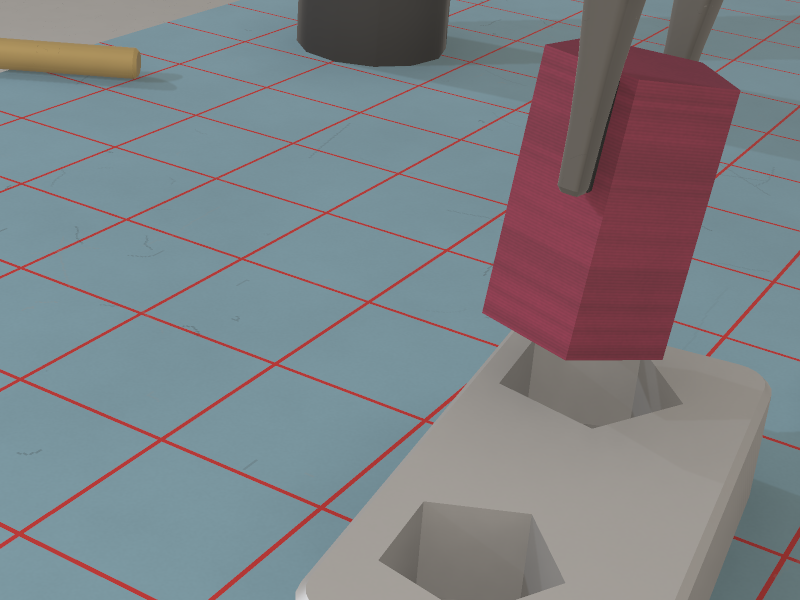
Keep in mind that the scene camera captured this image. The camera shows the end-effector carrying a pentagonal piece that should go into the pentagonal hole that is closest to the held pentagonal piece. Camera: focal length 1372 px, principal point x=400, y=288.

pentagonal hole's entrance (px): x=590, y=378
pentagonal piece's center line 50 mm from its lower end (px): x=633, y=98
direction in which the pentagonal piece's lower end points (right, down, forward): [-0.19, 0.92, 0.35]
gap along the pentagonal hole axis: 11.4 mm
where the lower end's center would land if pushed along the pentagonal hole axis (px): x=567, y=372
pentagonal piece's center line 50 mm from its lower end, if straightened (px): x=605, y=100

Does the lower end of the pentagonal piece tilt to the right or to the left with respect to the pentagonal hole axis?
left

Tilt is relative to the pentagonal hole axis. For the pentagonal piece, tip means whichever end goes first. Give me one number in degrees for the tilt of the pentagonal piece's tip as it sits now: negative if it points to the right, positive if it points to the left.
+6°

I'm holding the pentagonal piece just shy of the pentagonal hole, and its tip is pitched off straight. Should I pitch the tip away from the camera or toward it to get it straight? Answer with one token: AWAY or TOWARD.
AWAY

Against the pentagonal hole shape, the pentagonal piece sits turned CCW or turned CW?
CW

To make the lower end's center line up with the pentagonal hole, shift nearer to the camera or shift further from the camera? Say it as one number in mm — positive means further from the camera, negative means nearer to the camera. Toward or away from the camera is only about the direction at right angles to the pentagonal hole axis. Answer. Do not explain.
-1.2
